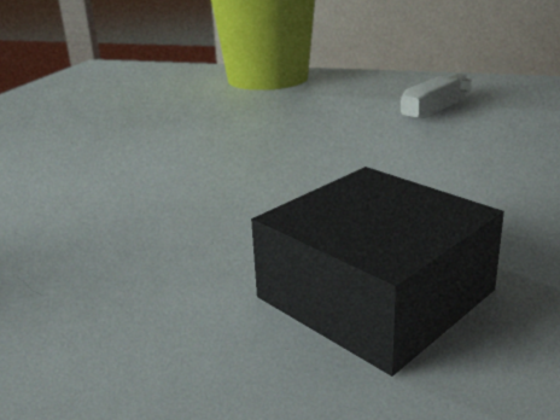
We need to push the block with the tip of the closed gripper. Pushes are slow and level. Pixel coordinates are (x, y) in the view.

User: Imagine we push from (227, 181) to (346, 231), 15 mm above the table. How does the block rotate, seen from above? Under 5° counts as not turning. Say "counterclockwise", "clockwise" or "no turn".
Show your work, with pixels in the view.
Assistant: In the view, it goes mostly right.
The center of mass is at (376, 255). Projected to the push's height, it's at (377, 245).
The push's line passes through the center of mass.
Pushing right, through the center of mass, slides it with almost no turn.
Answer: no turn
